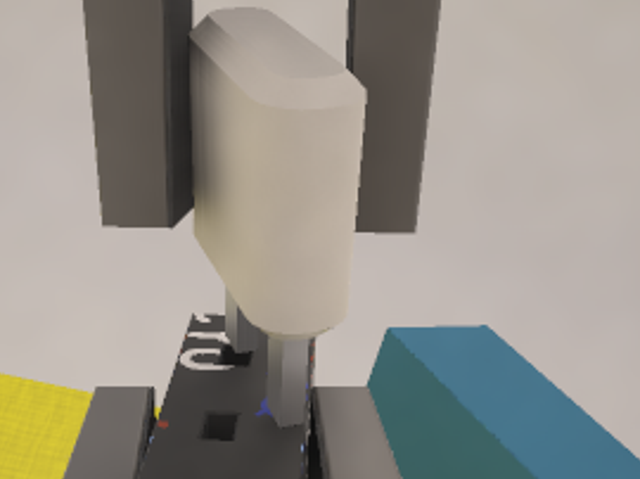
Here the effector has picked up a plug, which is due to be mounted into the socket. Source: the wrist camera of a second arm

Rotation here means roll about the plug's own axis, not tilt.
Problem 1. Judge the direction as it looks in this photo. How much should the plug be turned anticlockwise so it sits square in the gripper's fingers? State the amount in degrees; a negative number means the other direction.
-24.4

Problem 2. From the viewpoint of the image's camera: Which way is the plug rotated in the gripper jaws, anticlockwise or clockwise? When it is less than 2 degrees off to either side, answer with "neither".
Anticlockwise

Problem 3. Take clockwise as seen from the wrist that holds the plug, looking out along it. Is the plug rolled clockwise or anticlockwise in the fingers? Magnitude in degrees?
Anticlockwise, 24.4 degrees
